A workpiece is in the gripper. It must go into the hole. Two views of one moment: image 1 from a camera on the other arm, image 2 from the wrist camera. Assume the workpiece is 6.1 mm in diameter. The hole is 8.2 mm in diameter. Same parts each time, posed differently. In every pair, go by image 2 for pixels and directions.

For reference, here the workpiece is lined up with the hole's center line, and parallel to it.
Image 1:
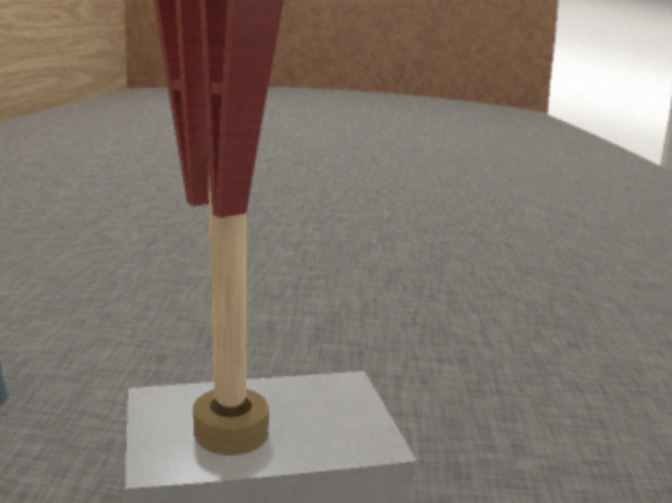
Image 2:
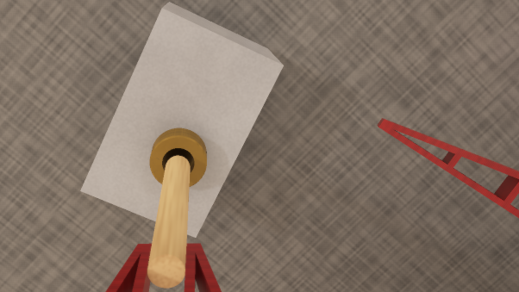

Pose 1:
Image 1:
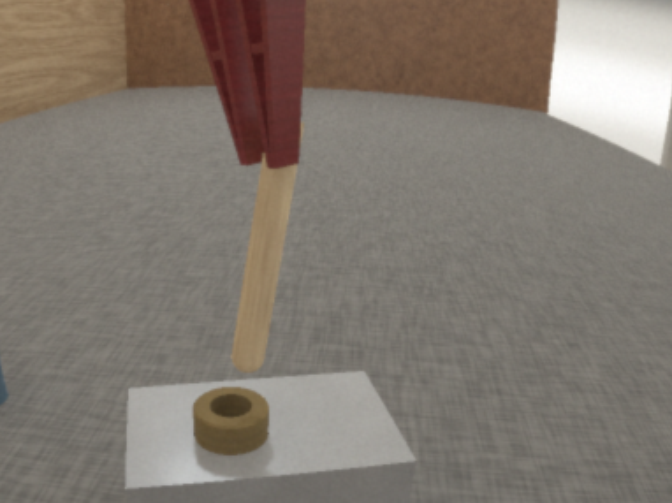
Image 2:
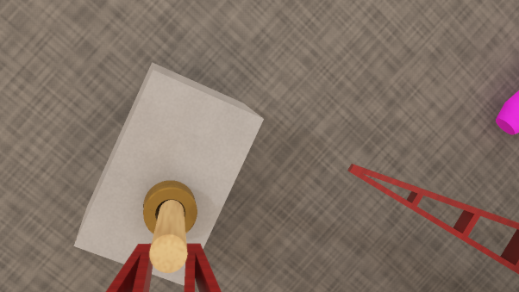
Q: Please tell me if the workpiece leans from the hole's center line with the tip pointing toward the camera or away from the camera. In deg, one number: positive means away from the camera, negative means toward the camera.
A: 13

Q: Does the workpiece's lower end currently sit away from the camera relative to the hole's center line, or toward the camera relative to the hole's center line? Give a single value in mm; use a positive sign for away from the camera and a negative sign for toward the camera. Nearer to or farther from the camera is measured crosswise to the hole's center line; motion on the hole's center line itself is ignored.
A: -3.4

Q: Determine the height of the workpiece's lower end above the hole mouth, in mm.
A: 6.4 mm

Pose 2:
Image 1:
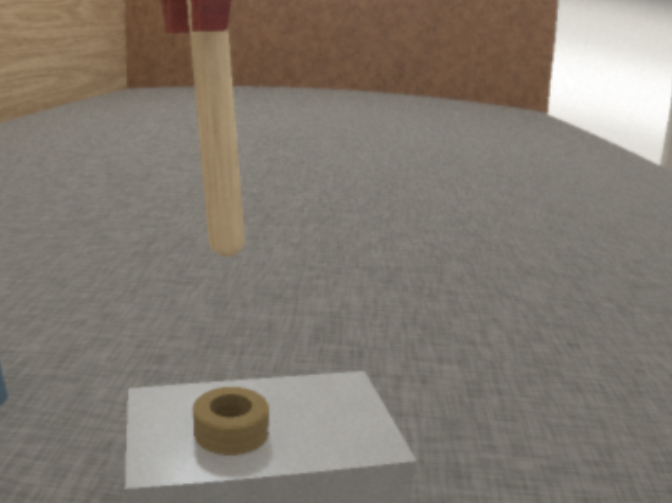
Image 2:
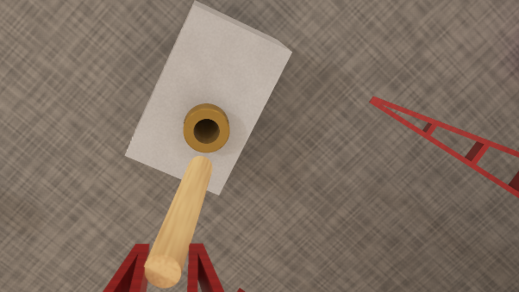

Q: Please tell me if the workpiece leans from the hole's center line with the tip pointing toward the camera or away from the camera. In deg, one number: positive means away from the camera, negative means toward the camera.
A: 0

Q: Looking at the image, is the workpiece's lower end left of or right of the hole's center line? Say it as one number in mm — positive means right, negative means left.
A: -1.6

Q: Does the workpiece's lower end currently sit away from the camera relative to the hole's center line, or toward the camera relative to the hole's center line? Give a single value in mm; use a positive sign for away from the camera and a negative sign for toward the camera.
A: -1.0

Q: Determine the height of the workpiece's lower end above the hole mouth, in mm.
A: 29.3 mm

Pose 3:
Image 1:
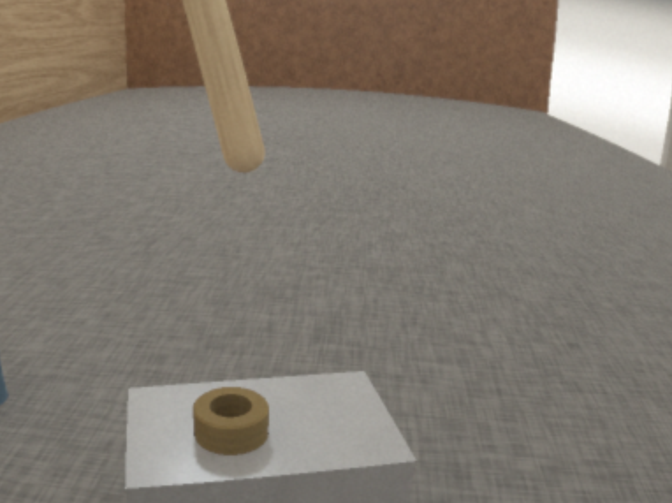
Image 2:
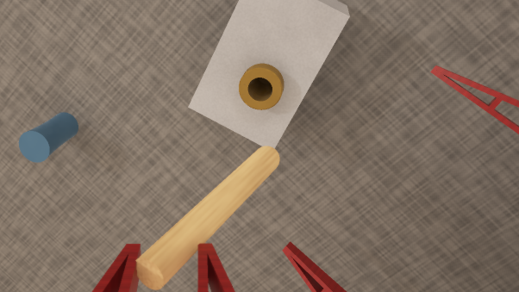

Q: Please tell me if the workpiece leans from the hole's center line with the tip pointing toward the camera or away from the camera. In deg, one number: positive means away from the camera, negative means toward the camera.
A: -11

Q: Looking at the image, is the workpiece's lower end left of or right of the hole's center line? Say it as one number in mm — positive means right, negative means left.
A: 9.5

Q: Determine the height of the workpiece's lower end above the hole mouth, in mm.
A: 46.3 mm

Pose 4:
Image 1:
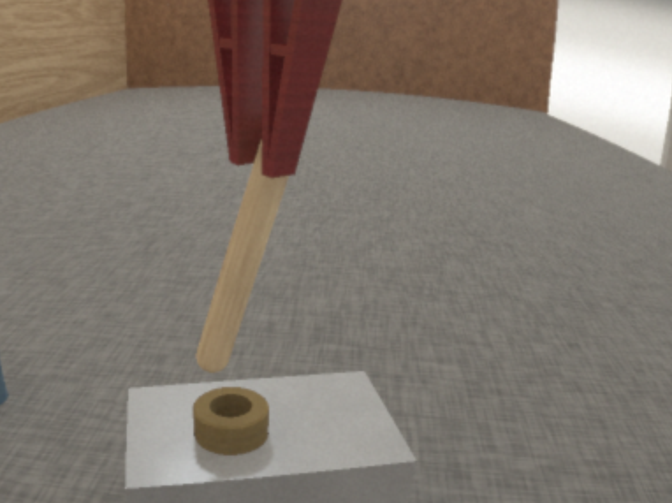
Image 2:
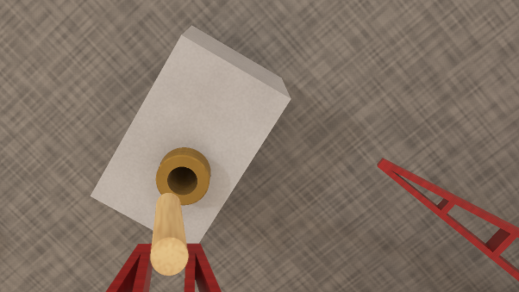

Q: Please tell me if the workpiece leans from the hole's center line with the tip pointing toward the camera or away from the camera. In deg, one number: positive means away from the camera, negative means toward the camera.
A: 17

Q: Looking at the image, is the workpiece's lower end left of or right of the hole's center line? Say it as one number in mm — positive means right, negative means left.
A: -1.9

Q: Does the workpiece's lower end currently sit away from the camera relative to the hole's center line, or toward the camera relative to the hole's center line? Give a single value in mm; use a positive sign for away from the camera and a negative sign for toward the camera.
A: 3.6

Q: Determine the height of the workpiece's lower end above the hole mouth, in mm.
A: 7.5 mm

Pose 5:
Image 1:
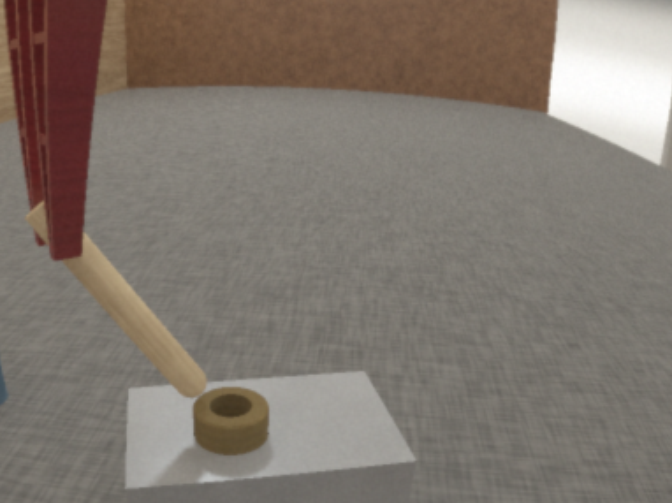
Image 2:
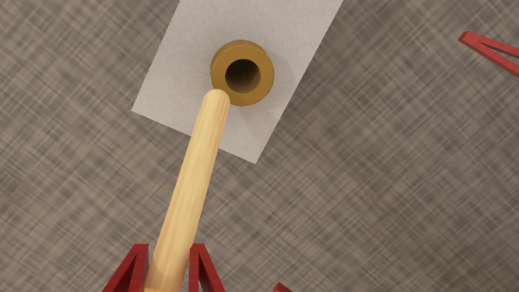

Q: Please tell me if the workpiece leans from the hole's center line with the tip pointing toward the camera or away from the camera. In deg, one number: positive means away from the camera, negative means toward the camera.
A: -27

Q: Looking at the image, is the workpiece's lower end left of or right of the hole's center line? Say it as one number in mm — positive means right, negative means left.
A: -6.1

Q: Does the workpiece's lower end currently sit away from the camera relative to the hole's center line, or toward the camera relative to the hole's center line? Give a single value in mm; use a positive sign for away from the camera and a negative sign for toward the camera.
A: 2.2

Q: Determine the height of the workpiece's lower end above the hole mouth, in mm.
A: 1.3 mm
